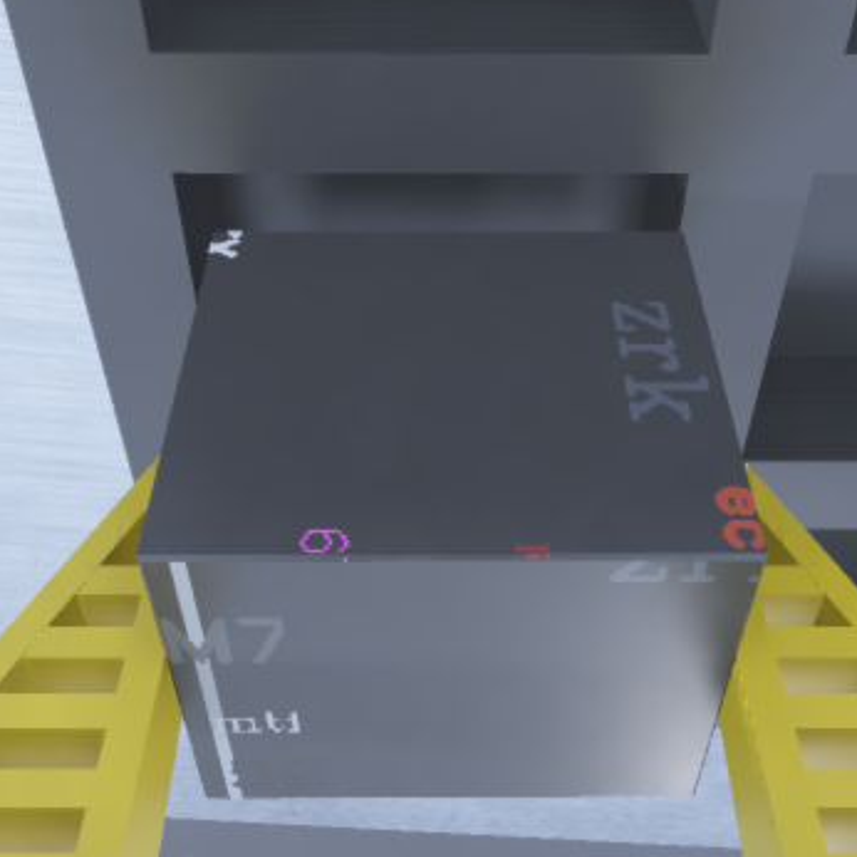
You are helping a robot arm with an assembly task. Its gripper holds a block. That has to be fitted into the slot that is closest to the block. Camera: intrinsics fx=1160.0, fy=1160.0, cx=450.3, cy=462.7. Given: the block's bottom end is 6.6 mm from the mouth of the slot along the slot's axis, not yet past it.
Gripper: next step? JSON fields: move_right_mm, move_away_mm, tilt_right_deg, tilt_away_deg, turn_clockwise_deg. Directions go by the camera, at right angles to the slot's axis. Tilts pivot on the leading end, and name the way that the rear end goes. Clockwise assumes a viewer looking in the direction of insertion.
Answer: {"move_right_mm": -1.9, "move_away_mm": 0.6, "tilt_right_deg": 0, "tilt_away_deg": 0, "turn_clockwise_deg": 0}
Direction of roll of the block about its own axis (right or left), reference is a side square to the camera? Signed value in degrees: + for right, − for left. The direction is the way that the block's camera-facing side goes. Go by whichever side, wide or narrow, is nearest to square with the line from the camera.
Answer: +1
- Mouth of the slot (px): (432, 333)
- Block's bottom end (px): (448, 365)
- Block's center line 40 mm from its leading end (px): (451, 656)
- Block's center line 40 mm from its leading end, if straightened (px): (450, 655)
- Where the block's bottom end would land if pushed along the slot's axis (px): (448, 329)
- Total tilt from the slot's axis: 0 degrees
